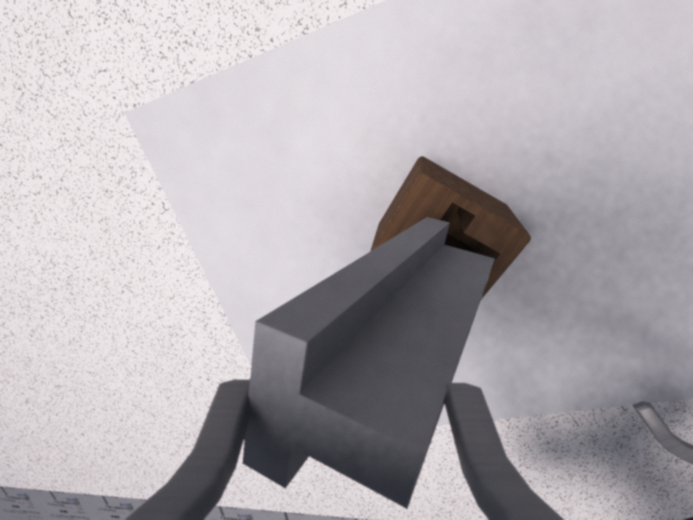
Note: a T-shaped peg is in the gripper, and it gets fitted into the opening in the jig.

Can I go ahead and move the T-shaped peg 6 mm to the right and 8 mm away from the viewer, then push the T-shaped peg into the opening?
Not yet. Swing the T-shaped peg's rear end 12 degrees to the right and 12 degrees away from the viewer, pivoting on its leading end. Twist it 20 degrees clockwise, as seen from its rear end. Then make that move, and push it straight in.
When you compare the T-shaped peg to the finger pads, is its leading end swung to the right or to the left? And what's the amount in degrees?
24 degrees right
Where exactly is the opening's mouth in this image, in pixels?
[461, 248]
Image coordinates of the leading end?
[453, 260]
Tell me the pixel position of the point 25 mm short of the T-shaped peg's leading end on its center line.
[444, 273]
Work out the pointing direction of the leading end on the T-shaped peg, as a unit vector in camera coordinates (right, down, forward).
[0.42, -0.24, 0.87]
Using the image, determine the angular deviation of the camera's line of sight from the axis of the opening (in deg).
23
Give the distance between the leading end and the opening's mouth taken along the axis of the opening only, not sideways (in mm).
32
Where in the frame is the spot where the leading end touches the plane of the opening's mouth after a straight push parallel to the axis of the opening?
[449, 238]
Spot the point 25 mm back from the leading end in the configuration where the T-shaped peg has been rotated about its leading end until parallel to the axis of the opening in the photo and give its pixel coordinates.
[457, 282]
